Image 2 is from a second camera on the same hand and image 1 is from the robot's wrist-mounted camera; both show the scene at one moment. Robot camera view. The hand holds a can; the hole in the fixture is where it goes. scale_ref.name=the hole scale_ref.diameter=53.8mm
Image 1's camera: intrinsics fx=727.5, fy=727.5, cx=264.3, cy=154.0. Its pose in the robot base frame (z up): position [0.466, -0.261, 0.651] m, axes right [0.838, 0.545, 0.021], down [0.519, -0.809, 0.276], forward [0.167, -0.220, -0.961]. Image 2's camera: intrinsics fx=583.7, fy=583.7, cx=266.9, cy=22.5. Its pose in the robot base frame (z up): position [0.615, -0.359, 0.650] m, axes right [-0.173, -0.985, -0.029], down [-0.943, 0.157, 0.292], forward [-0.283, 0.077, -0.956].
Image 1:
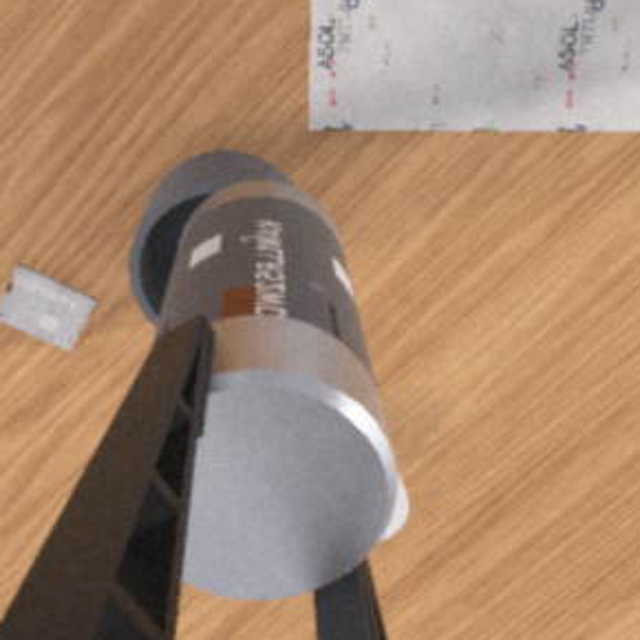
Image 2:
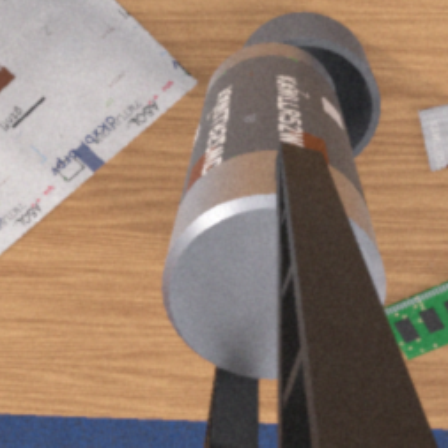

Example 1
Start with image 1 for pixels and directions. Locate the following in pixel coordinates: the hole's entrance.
(222, 270)

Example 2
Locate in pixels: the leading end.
(260, 254)

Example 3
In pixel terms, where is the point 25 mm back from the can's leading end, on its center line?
(260, 292)

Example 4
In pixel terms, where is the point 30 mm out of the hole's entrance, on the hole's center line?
(218, 316)

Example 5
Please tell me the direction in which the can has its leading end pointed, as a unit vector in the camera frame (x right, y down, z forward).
[0.00, -0.29, 0.96]

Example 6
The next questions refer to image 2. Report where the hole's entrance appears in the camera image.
(305, 109)

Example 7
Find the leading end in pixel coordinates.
(271, 102)

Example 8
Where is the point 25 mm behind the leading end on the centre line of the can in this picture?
(271, 132)

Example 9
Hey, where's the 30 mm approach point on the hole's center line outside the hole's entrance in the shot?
(307, 146)

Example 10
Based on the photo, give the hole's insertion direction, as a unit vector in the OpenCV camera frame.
[0.03, -0.29, 0.96]

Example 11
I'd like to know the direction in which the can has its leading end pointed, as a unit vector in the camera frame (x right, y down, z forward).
[0.00, -0.29, 0.96]

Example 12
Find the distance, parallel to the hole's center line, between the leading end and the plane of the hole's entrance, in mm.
3.2 mm

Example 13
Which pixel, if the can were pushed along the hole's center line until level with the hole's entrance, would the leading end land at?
(271, 99)

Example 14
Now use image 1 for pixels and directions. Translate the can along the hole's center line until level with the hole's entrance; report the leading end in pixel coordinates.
(260, 250)

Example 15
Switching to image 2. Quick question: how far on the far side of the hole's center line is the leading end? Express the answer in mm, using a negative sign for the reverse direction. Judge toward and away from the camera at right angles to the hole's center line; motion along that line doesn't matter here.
-4.6

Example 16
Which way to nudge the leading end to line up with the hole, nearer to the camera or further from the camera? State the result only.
Further

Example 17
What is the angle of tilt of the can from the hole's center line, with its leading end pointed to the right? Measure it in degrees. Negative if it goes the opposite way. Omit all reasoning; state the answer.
-2

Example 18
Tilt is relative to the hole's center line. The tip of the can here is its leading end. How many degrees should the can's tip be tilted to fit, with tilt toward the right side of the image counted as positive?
2°

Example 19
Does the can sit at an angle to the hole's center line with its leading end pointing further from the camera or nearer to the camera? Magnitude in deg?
0°

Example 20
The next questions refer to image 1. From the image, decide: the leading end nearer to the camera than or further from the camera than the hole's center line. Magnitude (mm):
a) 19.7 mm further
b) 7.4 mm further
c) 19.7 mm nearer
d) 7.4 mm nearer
d

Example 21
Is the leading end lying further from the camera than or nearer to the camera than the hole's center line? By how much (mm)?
7.4 mm nearer
